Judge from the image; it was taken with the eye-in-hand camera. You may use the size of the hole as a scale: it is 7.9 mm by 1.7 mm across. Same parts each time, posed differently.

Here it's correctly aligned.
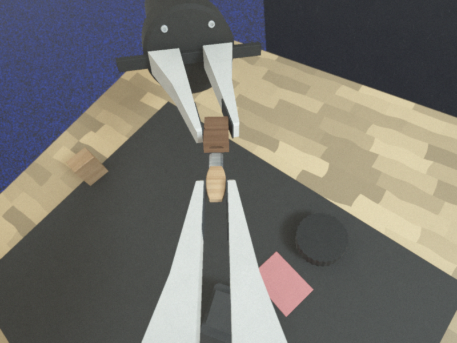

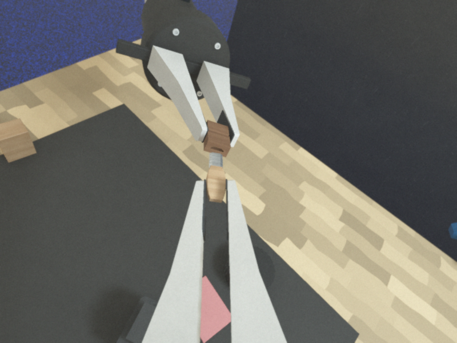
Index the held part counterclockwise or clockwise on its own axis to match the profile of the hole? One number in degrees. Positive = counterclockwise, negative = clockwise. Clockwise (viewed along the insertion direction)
-9.1
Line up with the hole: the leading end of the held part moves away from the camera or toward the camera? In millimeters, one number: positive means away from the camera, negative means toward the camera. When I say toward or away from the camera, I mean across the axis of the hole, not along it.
5
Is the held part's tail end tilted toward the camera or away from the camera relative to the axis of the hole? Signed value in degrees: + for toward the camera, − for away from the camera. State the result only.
-6.6
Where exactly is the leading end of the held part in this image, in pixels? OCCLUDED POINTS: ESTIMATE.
(216, 153)
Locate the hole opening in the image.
(217, 149)

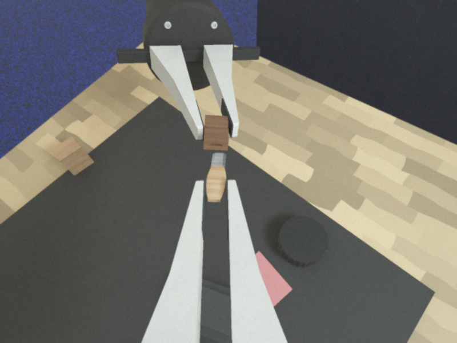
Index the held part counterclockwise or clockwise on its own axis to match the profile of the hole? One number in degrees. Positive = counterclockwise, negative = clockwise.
-5.5
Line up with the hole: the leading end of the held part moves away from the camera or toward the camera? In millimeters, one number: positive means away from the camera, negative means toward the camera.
3
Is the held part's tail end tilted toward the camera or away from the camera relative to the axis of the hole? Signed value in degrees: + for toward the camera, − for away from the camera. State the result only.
-0.3
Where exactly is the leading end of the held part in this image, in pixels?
(219, 153)
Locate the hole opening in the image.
(215, 144)

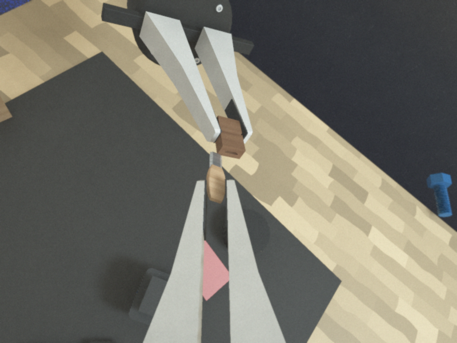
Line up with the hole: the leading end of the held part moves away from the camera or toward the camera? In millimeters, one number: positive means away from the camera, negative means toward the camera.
2
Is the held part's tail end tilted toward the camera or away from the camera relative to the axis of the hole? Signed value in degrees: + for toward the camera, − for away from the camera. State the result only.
8.5
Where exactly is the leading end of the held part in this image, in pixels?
(216, 153)
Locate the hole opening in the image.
(231, 152)

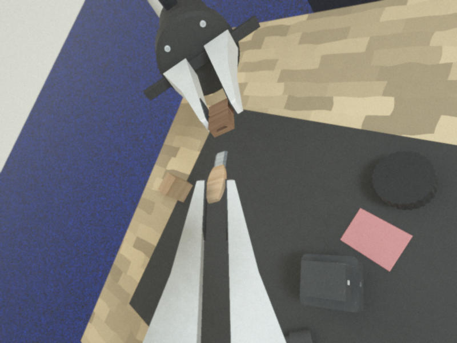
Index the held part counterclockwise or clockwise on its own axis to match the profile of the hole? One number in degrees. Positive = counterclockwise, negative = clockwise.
-0.4
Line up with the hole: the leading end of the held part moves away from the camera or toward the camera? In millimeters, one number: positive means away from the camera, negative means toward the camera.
3
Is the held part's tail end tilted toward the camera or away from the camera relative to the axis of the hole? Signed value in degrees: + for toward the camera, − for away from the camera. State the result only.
-2.2
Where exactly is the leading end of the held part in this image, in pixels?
(221, 152)
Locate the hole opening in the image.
(221, 128)

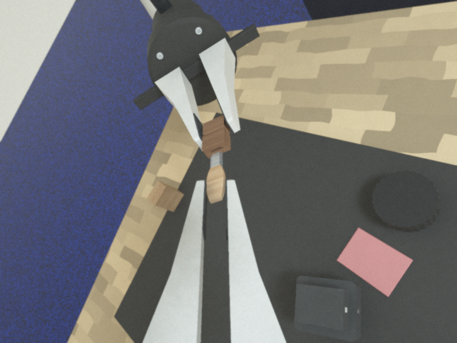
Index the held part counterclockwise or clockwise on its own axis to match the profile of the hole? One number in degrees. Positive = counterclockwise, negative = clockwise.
0.0
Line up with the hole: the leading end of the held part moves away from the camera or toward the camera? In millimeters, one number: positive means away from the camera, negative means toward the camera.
0
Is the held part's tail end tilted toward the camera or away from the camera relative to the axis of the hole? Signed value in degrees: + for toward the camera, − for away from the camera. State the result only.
0.0
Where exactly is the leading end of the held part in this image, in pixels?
(216, 153)
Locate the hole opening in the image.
(216, 149)
